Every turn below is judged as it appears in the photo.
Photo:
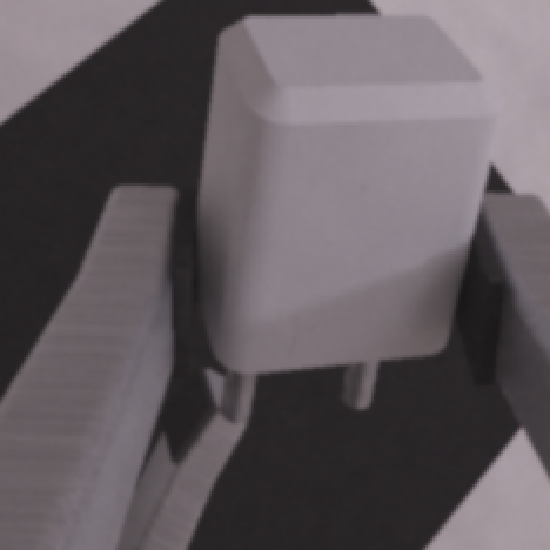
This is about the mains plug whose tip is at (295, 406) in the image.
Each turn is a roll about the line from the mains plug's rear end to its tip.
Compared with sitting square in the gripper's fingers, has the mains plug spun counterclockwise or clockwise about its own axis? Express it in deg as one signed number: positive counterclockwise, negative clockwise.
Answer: 14
